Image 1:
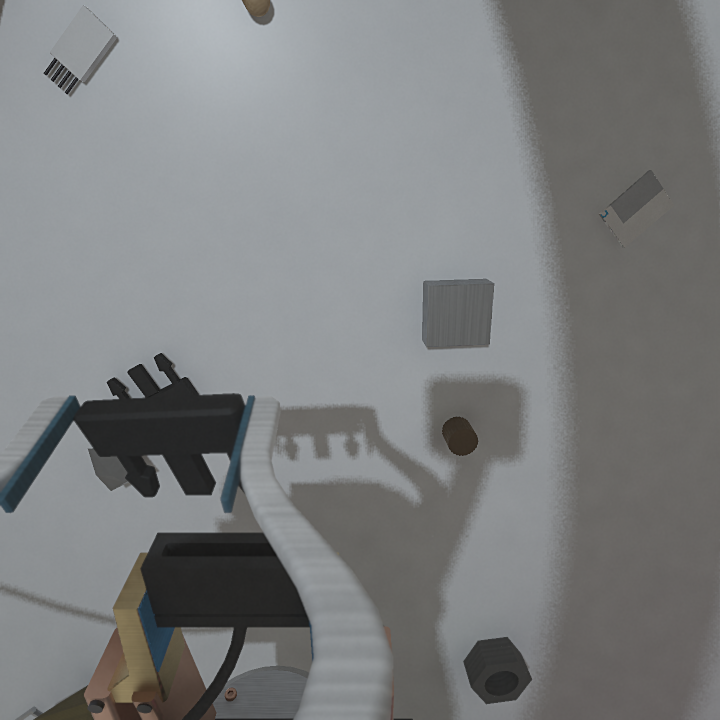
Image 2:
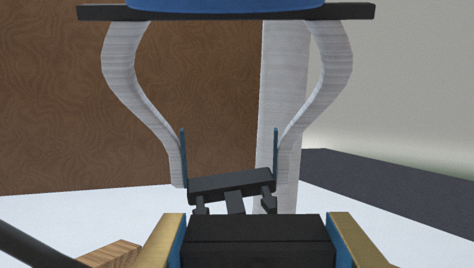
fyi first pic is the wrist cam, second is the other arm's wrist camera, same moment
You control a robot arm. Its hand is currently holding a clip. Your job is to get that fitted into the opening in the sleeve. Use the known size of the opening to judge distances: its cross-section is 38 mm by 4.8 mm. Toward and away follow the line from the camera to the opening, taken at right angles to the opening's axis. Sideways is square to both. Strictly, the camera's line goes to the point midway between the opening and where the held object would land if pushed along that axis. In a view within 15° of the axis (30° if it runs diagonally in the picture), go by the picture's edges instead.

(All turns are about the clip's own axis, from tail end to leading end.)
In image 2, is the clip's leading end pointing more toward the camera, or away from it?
Toward
